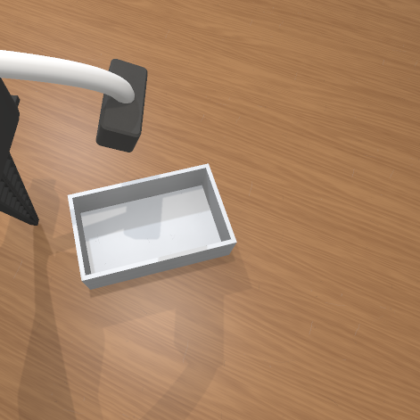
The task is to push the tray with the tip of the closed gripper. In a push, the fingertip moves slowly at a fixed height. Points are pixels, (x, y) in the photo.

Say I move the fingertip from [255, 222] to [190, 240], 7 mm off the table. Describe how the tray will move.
It slides, and turns clockwise by about 10° (seen from above).
